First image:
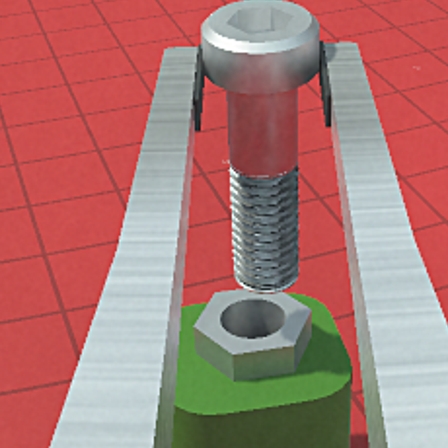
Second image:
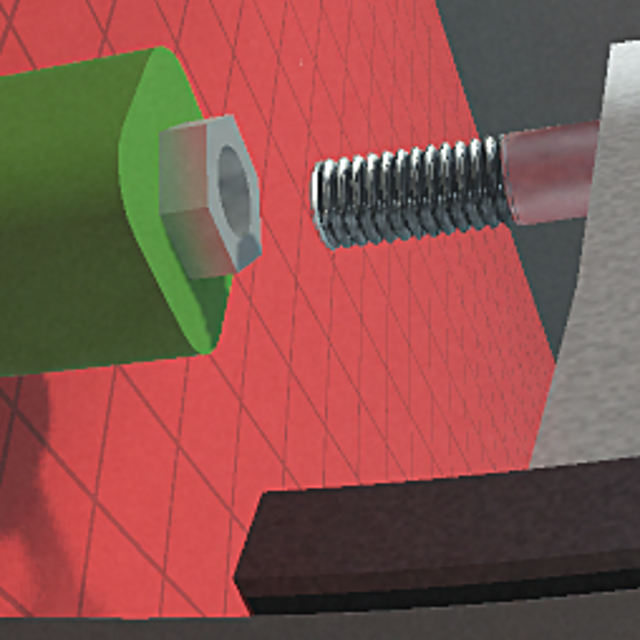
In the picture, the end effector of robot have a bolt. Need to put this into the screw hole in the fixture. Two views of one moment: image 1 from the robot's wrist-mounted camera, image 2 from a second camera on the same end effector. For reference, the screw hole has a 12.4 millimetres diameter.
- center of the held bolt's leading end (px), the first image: [266, 275]
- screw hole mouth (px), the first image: [253, 318]
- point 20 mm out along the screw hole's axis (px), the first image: [250, 231]
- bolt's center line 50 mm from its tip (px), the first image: [260, 26]
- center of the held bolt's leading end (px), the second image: [323, 205]
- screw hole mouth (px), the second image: [234, 191]
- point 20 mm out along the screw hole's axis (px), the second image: [379, 168]
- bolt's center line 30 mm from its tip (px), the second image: [551, 173]
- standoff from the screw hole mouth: 12.0 mm
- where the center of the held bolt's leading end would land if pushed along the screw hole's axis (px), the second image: [236, 219]
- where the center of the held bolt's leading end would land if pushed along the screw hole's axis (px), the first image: [267, 326]
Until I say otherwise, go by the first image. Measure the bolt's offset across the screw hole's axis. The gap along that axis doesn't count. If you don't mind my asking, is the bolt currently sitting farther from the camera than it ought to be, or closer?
closer
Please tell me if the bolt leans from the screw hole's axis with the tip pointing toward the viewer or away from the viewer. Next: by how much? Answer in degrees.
away, 3°
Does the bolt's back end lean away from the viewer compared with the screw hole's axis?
no
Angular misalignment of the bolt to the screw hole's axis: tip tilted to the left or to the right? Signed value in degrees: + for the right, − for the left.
0
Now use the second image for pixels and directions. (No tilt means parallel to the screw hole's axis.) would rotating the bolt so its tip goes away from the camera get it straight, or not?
no
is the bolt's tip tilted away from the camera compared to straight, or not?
yes
